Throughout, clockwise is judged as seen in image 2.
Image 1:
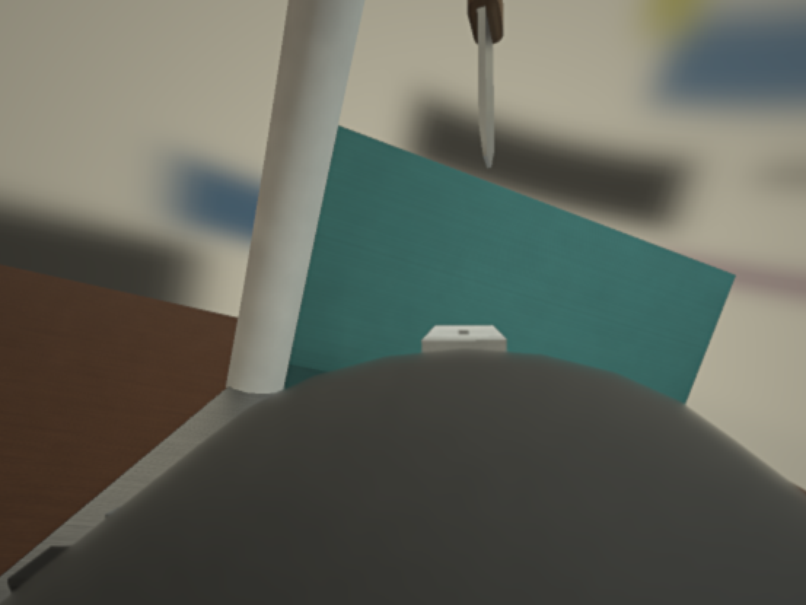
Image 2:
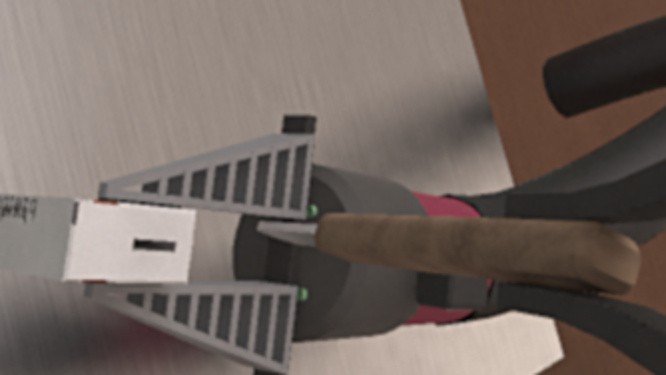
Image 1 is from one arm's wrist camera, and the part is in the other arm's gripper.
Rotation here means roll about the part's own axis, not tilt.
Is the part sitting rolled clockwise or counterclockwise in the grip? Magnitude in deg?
Clockwise, 14.5 deg
